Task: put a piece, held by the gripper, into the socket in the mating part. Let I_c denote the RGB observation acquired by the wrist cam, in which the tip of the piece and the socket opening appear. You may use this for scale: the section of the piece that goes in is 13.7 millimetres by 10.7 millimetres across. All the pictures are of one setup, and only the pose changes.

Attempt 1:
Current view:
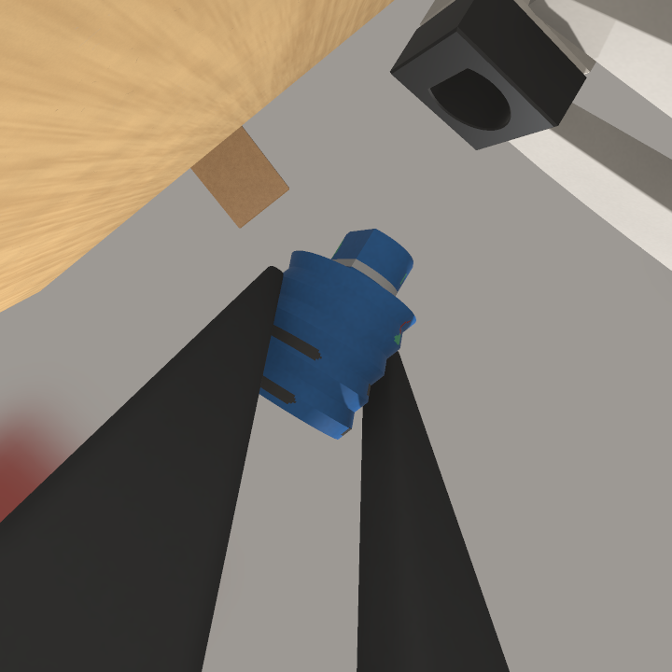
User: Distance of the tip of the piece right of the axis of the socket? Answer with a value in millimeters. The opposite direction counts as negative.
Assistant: 0.0
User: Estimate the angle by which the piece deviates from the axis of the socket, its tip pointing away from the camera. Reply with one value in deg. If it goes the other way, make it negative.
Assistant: 0
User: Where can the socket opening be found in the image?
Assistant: (467, 98)
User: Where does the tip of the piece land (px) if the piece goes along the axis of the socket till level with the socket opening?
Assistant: (467, 98)
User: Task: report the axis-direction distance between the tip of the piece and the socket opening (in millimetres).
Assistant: 29.3 mm

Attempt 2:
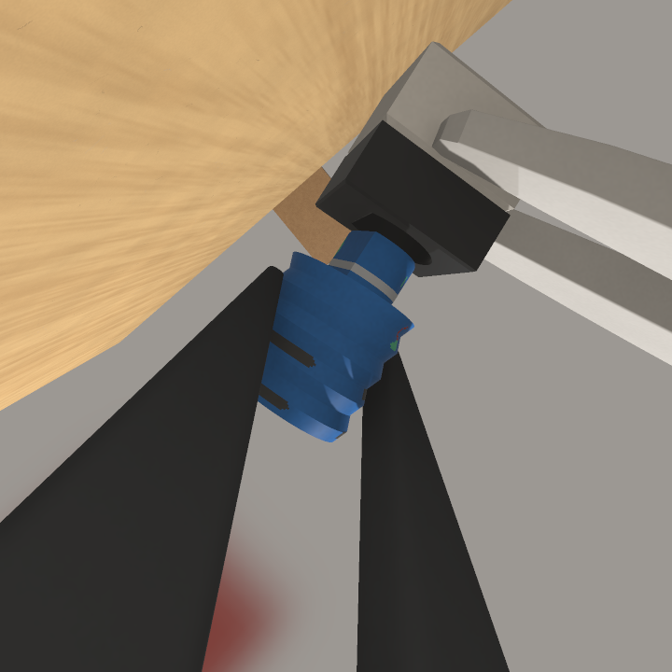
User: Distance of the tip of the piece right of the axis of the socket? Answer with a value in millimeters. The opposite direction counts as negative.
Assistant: -0.2
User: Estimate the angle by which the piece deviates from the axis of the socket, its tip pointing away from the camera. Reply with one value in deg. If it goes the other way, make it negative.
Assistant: -3
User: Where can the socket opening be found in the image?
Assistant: (387, 236)
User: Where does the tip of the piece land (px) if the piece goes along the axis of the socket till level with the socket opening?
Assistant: (382, 241)
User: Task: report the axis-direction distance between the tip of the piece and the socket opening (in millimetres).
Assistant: 0.5 mm

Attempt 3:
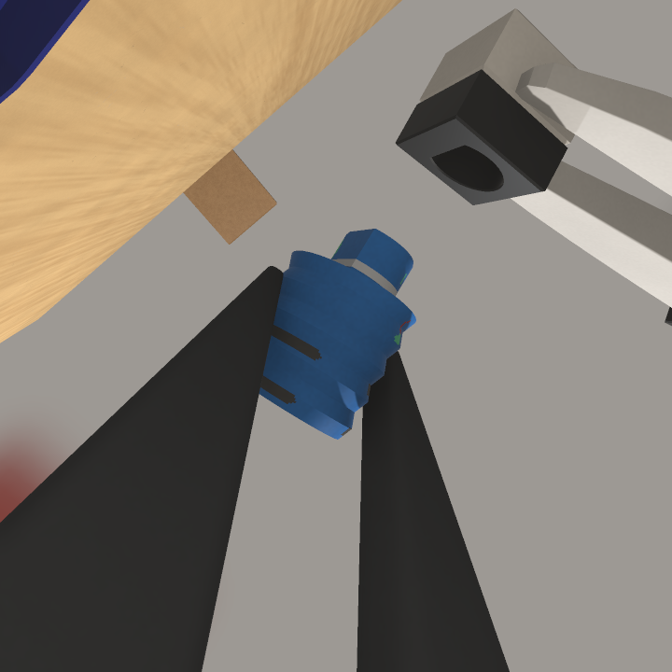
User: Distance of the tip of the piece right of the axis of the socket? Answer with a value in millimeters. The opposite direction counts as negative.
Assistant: -6.9
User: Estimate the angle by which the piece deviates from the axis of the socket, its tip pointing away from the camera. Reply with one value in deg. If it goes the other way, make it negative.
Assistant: -1
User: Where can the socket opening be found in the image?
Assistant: (465, 167)
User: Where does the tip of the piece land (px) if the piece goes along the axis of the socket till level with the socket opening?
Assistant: (451, 113)
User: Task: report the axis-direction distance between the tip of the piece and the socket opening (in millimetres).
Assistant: 25.9 mm

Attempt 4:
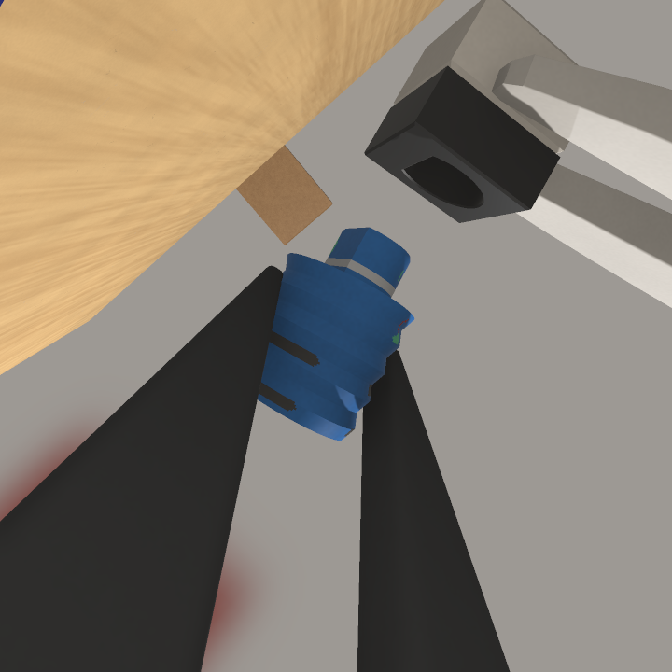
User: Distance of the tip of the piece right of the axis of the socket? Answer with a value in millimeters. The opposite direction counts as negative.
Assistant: -4.4
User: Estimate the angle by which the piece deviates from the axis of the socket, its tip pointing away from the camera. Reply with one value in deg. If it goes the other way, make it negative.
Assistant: -2
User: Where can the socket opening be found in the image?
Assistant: (440, 181)
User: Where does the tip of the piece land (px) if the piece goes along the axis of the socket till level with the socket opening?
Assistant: (417, 166)
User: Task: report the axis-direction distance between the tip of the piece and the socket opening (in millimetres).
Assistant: 14.1 mm

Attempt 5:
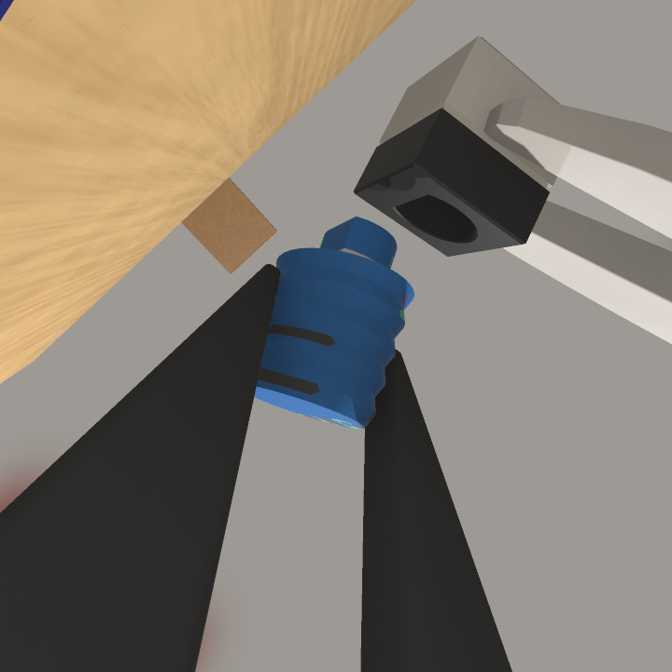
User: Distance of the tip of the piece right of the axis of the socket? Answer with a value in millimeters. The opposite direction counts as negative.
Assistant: -9.8
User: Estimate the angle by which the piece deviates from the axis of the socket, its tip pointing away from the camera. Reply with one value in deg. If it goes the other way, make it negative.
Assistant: +4
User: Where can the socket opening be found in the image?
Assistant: (432, 217)
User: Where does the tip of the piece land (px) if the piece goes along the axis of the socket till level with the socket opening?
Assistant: (380, 193)
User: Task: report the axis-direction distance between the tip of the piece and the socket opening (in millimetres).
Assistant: 7.9 mm

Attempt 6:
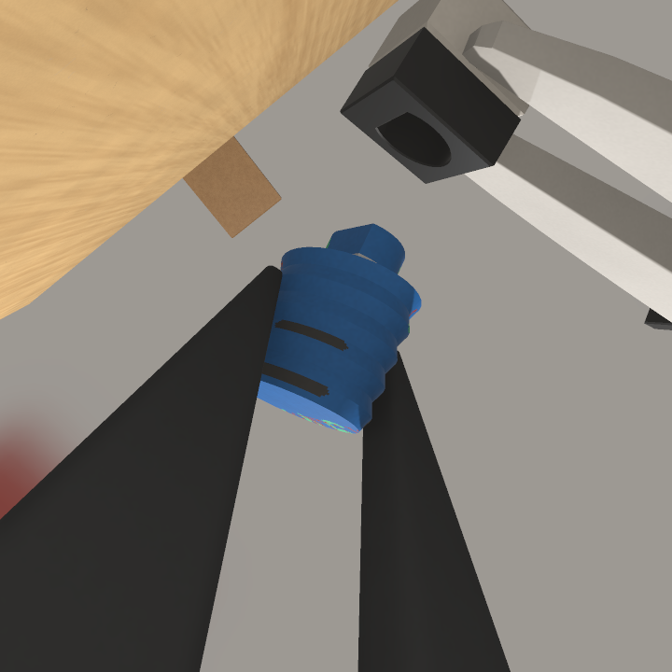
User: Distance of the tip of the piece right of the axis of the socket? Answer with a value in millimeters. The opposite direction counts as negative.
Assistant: +2.9
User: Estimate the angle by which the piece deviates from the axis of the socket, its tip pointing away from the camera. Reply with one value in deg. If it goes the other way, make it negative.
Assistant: +9
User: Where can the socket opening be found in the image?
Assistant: (411, 138)
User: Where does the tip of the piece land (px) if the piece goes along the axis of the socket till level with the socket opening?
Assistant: (430, 139)
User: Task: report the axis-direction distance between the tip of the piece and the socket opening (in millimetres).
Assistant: 20.8 mm

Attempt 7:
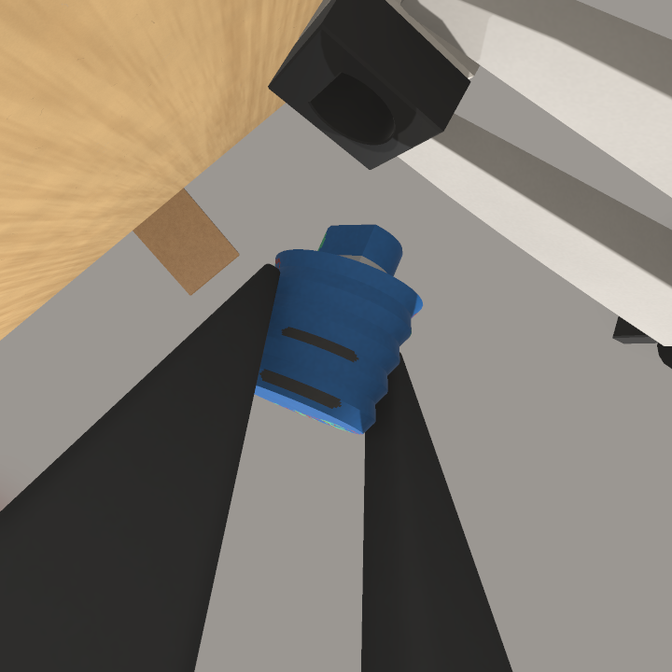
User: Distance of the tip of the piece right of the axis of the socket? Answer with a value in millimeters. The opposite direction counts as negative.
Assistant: +12.6
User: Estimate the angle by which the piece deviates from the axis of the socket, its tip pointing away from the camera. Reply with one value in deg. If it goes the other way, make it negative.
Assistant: 0
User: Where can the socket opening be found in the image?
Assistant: (348, 109)
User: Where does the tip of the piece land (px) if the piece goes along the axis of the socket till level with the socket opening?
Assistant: (401, 174)
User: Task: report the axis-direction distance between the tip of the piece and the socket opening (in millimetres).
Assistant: 13.1 mm

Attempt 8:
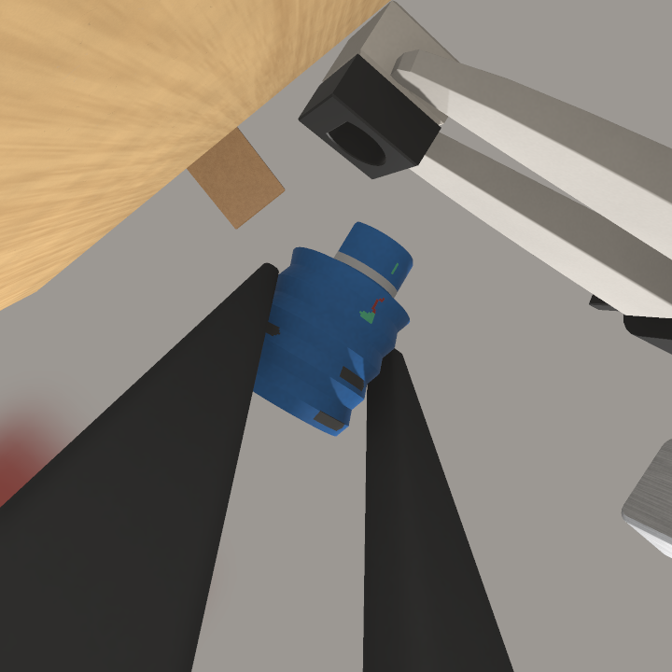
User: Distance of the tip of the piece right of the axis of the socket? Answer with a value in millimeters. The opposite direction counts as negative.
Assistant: +13.8
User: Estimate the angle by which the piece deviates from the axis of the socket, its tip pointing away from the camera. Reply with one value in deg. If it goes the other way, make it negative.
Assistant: 0
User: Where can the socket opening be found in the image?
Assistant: (354, 142)
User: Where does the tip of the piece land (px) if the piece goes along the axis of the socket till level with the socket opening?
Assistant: (451, 124)
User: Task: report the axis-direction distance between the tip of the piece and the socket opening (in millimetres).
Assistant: 24.0 mm
